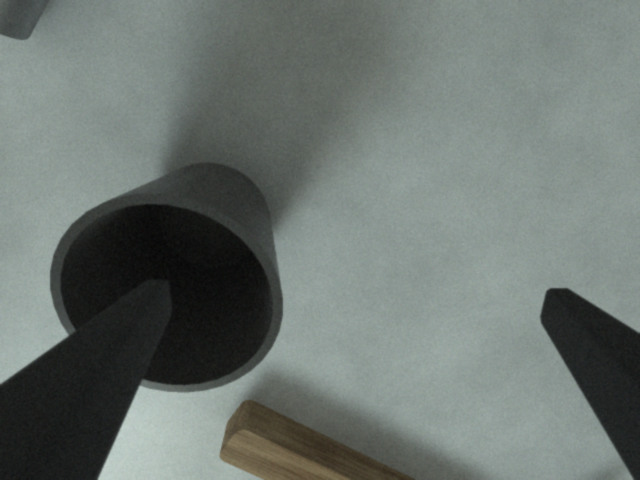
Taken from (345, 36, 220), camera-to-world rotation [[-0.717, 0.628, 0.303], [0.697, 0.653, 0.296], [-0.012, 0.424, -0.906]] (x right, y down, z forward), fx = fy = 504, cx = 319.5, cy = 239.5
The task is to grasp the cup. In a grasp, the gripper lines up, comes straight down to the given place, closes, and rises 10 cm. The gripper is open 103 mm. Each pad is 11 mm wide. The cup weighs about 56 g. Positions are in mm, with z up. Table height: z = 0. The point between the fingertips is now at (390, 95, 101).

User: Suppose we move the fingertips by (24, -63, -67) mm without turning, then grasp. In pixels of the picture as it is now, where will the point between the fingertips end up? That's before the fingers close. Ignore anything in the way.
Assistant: (185, 139)

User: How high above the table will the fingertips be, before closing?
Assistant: 34 mm

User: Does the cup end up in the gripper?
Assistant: No

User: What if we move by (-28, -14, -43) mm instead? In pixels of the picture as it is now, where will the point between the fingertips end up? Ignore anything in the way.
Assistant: (381, 153)

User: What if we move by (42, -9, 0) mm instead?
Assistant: (230, 363)

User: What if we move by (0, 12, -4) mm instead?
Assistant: (384, 318)

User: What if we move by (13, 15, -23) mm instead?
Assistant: (355, 313)
